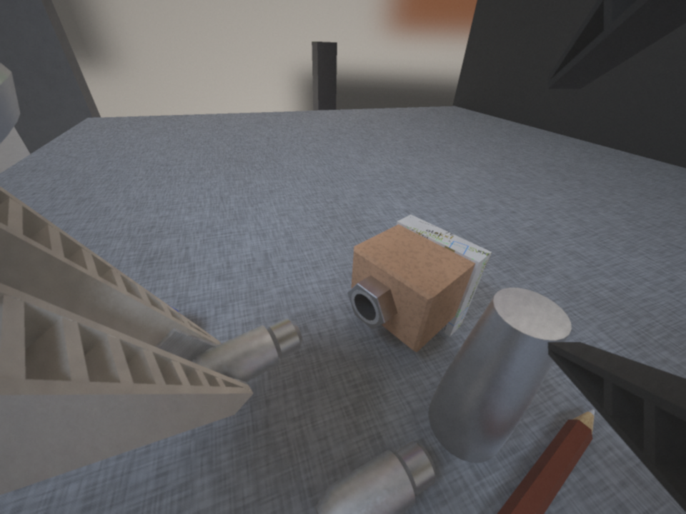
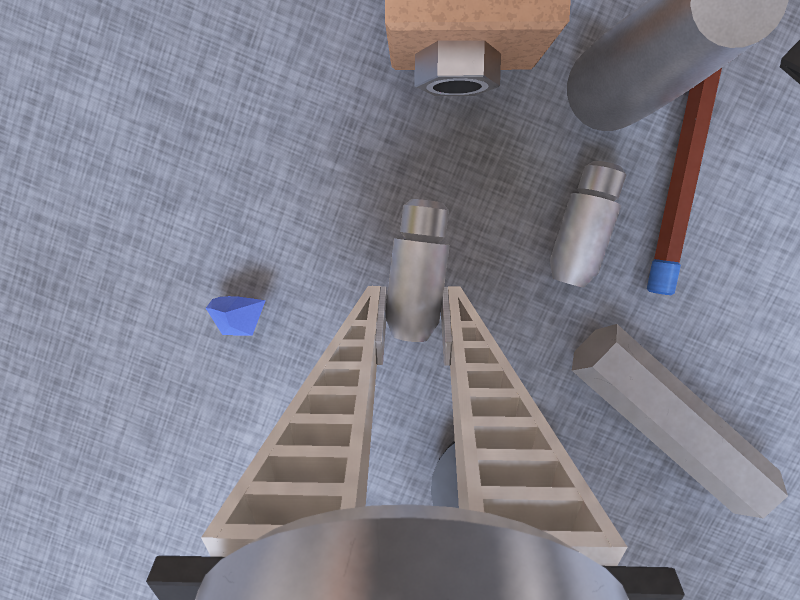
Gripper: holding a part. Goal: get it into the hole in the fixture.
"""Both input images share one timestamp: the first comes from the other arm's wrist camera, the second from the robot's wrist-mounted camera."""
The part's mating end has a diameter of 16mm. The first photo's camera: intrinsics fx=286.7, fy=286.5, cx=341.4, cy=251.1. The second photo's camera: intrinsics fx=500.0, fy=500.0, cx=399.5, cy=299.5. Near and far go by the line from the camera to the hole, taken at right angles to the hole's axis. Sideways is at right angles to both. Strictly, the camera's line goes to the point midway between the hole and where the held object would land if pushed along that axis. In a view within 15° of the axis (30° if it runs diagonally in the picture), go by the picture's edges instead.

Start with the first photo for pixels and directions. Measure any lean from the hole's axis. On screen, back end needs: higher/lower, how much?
Lower, 6.0°
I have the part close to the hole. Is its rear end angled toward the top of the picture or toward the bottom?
Top
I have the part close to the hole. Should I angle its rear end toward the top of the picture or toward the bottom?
Bottom
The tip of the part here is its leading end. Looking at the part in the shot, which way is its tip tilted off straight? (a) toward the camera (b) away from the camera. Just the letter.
a
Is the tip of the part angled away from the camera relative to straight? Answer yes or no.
no
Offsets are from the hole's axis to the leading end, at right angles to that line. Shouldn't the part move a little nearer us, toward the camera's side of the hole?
Yes
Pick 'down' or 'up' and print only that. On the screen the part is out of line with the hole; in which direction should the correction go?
down
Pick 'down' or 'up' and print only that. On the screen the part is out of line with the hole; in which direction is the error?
up
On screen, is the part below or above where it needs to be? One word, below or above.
above
